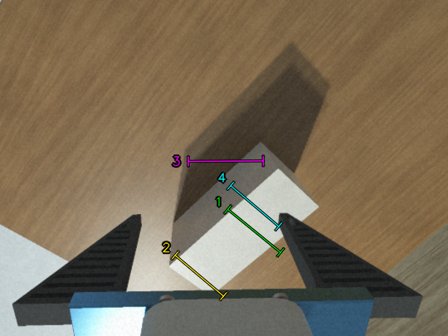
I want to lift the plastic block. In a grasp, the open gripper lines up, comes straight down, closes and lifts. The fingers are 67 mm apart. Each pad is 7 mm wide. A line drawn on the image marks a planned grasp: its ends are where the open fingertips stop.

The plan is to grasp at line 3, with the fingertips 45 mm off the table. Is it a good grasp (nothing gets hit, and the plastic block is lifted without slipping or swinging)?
No
